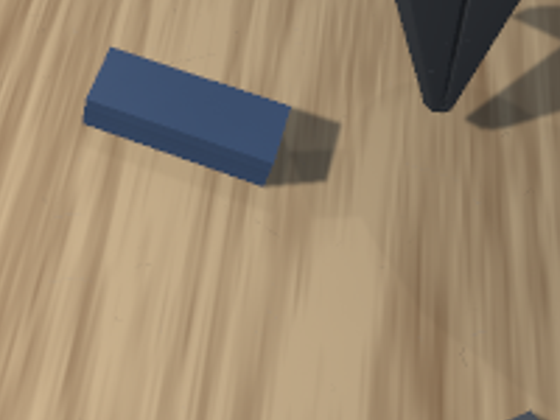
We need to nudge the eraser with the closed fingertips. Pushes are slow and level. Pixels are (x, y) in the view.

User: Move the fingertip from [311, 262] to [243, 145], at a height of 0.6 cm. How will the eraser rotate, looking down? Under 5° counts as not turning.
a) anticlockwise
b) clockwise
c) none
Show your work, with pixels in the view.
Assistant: In the view, it goes mostly up.
The center of mass is at [184, 114].
The push's line passes right of the center of mass.
Pushing up, right of the center of mass, turns it counterclockwise.
Answer: a
